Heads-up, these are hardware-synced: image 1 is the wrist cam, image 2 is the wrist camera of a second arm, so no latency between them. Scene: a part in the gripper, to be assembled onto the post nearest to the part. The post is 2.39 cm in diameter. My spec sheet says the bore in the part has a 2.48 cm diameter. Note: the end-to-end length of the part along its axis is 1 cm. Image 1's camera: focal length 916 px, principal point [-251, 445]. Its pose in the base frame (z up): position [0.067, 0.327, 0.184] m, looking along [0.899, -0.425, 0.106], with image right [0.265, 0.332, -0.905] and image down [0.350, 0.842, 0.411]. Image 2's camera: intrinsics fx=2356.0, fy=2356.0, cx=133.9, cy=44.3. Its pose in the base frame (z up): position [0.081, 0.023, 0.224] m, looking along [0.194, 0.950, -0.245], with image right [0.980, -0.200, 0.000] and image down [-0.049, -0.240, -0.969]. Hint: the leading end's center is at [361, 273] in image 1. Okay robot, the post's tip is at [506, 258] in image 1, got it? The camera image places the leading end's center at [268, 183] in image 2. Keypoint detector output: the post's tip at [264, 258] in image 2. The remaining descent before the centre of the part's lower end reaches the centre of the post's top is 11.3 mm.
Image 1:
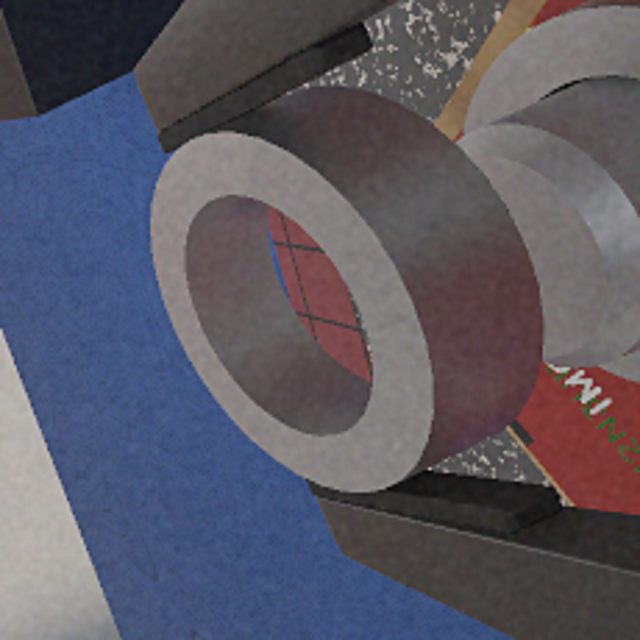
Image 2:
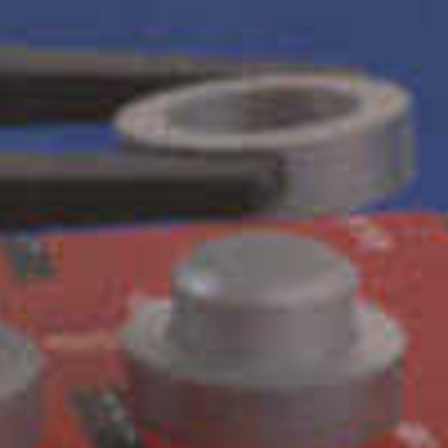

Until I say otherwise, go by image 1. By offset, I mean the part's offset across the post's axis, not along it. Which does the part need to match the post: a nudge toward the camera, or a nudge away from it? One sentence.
It needs a nudge toward the camera.
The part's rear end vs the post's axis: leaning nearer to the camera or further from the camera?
nearer
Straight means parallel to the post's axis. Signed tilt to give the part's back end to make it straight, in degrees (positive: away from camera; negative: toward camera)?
+5°
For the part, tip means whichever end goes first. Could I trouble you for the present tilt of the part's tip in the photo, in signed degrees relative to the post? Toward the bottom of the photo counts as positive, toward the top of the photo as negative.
-2°
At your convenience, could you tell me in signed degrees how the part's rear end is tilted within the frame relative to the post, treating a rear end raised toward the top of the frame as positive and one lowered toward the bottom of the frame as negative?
-2°
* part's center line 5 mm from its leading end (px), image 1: [312, 296]
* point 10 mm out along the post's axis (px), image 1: [399, 305]
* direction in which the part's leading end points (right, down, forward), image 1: [0.90, -0.43, -0.01]
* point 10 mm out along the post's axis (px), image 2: [265, 183]
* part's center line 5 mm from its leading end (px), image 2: [265, 145]
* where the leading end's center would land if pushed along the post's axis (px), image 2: [267, 269]
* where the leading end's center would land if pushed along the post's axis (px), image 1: [479, 221]
